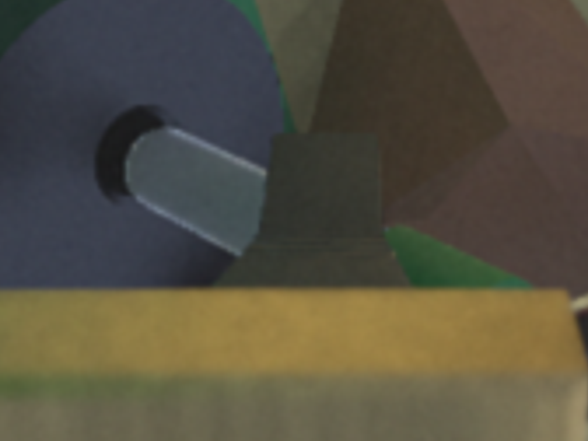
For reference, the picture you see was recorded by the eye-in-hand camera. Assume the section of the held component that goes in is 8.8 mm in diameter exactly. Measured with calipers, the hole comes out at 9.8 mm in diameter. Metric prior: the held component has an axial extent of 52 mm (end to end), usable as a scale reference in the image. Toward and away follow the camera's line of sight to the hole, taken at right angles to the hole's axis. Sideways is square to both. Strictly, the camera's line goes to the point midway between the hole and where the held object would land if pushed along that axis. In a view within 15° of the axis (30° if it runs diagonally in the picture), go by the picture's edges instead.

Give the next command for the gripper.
It's lined up and straight, so guide it straight in.
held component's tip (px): [156, 164]
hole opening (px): [139, 156]
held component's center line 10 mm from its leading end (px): [210, 191]
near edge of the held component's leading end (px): [130, 151]
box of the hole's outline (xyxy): [101, 113, 176, 198]
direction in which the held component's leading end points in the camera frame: [-0.65, -0.27, 0.71]
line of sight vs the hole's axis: 38°
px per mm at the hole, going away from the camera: 7.2
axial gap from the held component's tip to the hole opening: 3.3 mm
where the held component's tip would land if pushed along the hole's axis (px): [139, 156]
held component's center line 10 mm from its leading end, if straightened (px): [210, 192]
